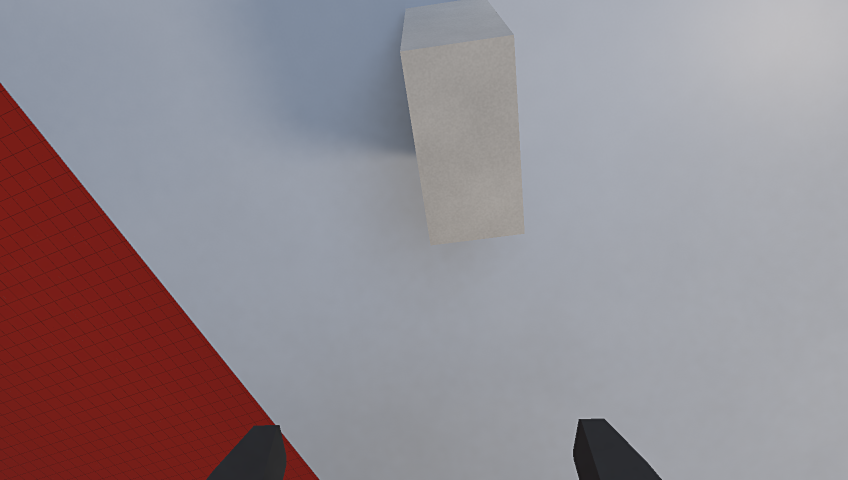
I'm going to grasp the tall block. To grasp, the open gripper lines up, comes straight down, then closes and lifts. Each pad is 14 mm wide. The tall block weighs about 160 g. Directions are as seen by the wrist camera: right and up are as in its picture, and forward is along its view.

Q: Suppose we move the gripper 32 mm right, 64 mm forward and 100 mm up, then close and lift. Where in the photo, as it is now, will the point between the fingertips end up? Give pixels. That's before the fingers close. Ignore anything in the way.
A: (519, 82)

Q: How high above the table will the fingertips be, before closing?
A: 55 mm

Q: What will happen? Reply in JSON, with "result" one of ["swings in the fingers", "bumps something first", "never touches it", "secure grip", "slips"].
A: {"result": "bumps something first"}
